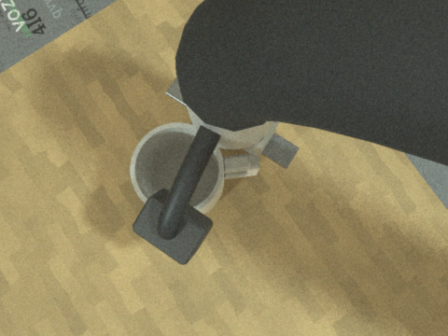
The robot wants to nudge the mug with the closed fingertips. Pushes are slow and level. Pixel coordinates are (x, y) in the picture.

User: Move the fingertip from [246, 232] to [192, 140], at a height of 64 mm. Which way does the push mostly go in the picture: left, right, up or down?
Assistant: up

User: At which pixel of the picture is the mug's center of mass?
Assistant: [190, 174]

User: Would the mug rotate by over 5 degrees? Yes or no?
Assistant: Yes
